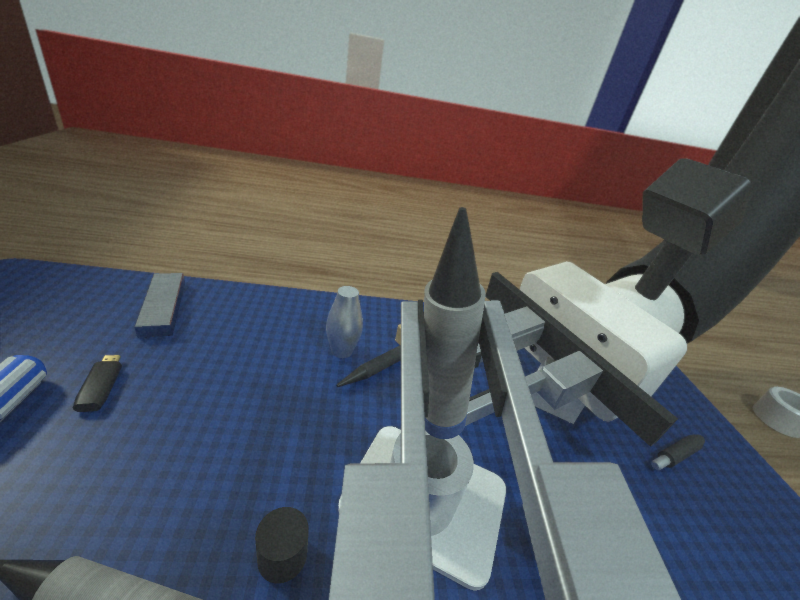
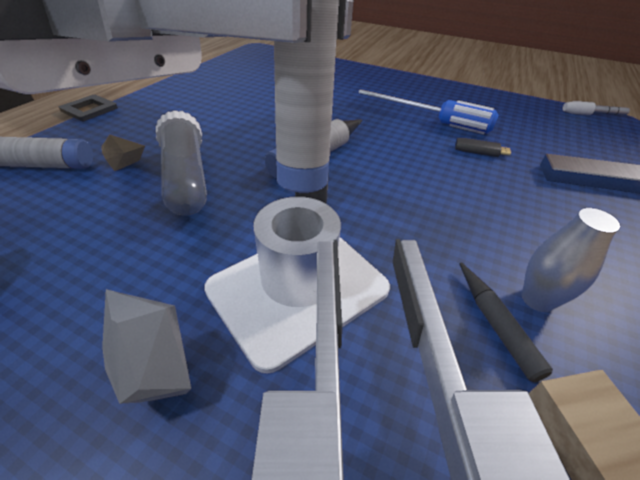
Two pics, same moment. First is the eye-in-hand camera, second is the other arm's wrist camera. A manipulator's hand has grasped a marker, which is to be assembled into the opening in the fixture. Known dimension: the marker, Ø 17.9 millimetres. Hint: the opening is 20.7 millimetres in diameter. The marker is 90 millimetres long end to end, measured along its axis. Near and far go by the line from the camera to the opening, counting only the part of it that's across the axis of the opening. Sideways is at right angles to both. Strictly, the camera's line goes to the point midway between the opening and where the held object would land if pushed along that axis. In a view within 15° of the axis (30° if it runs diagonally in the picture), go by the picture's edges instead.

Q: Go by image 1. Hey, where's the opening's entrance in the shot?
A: x=433, y=455
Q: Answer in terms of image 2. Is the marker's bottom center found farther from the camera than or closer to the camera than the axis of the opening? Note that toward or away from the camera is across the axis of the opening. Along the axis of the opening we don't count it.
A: closer
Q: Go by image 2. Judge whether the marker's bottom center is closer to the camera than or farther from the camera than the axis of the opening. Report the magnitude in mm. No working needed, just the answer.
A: closer, 0.8 mm
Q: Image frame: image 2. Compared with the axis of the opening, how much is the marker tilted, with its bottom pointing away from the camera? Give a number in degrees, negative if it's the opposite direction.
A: -11
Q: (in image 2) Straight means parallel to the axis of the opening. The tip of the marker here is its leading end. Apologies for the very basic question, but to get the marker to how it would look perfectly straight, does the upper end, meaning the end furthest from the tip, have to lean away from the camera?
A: No
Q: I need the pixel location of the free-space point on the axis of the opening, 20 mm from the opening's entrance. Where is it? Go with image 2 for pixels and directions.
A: x=296, y=181
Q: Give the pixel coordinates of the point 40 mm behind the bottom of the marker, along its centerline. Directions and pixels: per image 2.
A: x=304, y=56
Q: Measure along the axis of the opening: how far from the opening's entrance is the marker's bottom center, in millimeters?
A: 19.9 mm
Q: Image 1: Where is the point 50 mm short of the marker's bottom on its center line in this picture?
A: x=451, y=326
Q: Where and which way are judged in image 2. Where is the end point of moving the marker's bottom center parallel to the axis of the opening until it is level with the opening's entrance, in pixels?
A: x=302, y=224
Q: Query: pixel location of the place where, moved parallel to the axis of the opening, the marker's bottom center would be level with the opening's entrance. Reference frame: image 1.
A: x=432, y=451
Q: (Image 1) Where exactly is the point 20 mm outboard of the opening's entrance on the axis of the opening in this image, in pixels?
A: x=444, y=424
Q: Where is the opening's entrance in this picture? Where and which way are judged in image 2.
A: x=297, y=223
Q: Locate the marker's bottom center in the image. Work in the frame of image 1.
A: x=442, y=420
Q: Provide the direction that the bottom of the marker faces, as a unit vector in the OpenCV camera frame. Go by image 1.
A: [0.01, 0.79, 0.62]
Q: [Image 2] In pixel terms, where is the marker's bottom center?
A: x=302, y=182
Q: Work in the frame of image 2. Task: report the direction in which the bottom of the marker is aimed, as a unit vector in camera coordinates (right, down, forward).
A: [-0.04, 0.84, 0.54]
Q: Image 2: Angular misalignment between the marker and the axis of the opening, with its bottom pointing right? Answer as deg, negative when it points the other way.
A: -1
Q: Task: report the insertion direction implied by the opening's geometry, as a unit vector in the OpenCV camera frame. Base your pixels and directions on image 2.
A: [-0.03, 0.72, 0.70]
